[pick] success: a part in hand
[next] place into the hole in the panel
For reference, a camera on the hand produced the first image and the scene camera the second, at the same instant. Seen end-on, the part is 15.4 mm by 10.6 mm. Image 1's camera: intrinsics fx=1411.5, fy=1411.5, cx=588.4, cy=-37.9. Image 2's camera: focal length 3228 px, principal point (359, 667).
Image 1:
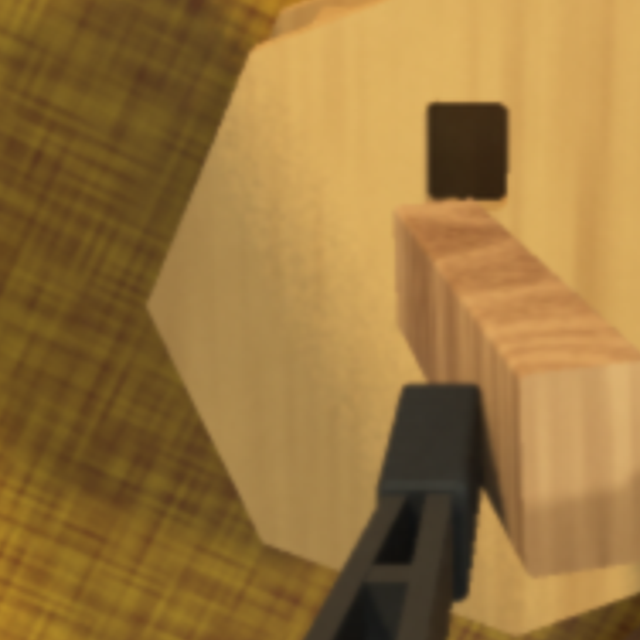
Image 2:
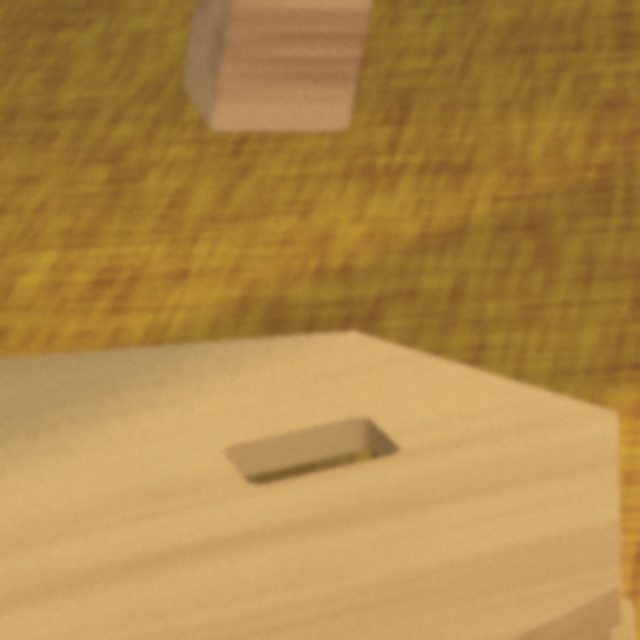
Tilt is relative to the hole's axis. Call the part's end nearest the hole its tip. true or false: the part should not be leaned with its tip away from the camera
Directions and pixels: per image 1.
true

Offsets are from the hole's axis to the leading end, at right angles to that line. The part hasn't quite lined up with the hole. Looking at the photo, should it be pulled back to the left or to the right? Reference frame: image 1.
It should be pulled back to the right.

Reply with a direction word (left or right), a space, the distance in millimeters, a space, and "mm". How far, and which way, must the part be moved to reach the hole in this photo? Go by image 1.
right 1 mm

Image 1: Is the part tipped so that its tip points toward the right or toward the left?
Its tip points toward the left.
